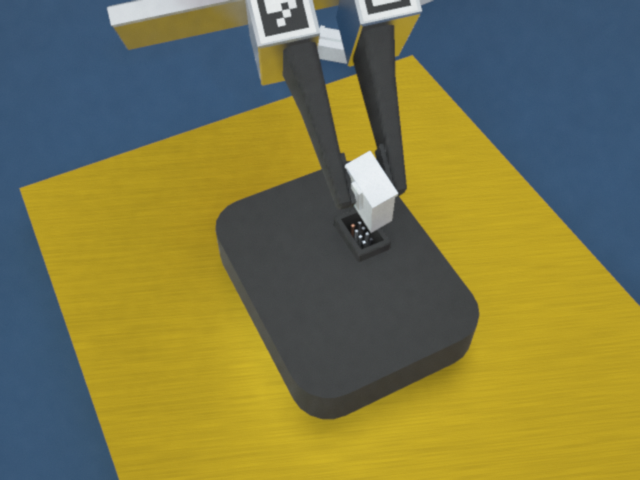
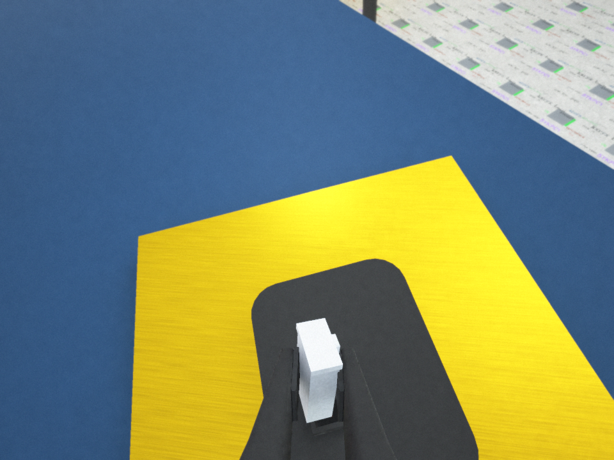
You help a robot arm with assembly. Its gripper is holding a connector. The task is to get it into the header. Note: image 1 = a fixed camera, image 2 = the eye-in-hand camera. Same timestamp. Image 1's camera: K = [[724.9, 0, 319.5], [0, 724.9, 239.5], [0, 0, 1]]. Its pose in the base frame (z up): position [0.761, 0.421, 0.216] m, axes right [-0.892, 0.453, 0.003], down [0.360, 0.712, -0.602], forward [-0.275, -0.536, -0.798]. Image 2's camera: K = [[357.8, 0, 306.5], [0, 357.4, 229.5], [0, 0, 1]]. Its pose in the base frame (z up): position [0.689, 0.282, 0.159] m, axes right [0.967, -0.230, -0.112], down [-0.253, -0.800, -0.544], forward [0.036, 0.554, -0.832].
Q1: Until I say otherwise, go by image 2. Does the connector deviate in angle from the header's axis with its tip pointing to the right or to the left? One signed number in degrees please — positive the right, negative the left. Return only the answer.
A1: -8
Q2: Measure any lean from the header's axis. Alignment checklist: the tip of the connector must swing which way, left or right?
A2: right
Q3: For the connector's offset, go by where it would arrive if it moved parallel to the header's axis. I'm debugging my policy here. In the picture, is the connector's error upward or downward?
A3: Downward
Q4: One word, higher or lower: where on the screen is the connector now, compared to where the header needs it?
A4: lower
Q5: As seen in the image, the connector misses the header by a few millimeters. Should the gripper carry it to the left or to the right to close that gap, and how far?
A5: To the right, 2.4 mm
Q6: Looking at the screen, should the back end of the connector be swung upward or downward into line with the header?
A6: downward
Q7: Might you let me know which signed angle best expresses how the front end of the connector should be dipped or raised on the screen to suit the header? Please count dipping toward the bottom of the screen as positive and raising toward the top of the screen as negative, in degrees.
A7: -20°
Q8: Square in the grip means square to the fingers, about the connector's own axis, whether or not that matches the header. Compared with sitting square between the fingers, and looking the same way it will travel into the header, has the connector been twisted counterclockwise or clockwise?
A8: counterclockwise
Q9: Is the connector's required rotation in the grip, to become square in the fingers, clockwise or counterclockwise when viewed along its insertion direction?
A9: Clockwise
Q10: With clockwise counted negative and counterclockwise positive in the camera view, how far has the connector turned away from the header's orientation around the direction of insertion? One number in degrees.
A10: +3°
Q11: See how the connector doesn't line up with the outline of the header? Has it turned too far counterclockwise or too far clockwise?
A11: counterclockwise
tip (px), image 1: (370, 209)
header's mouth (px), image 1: (362, 229)
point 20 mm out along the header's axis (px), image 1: (365, 188)
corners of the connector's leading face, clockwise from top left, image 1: (349, 198), (370, 186), (391, 220), (371, 233)
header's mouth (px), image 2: (323, 400)
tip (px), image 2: (313, 398)
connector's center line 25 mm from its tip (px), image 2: (317, 348)
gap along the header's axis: 8.4 mm
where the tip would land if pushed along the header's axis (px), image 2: (315, 402)
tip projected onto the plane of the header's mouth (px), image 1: (369, 226)
